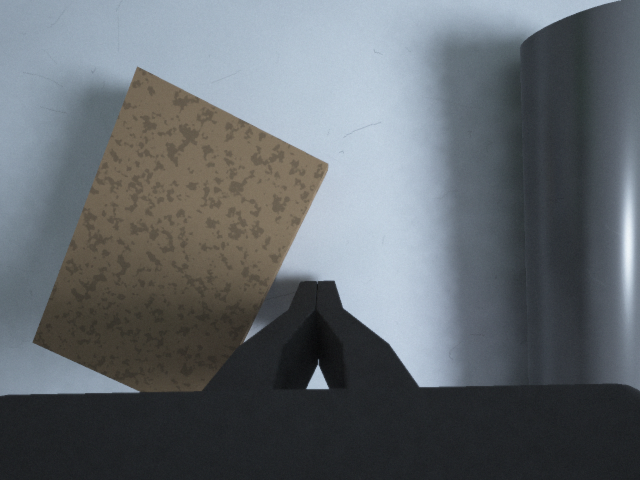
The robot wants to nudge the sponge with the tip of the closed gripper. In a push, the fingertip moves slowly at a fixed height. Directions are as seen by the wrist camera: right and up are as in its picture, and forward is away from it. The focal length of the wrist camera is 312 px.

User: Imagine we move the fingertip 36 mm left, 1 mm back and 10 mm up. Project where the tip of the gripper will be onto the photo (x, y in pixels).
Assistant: (223, 280)

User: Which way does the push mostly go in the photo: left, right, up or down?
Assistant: left

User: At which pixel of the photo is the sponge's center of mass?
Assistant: (190, 250)

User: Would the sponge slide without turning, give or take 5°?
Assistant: No

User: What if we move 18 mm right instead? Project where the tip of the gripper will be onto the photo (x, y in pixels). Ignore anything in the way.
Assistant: (364, 306)
